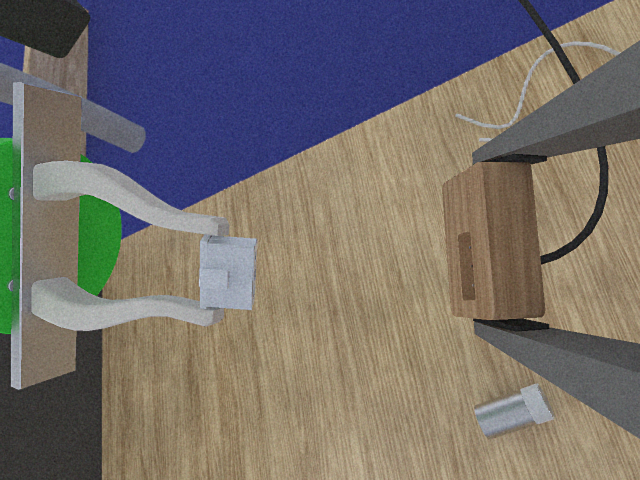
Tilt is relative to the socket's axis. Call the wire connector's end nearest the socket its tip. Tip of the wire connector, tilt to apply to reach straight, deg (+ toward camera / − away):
-5°
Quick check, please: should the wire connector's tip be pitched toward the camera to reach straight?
No
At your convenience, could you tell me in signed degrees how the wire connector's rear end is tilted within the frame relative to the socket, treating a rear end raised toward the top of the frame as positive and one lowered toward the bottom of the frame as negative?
+6°
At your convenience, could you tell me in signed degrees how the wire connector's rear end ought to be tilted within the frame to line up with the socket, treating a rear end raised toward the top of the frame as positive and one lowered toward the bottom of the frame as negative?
-6°
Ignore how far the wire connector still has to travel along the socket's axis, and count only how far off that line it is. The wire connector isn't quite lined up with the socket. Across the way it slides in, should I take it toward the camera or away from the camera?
toward
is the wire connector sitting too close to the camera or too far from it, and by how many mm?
too far from the camera, 5.9 mm
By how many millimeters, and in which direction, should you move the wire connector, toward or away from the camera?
5.9 mm toward the camera
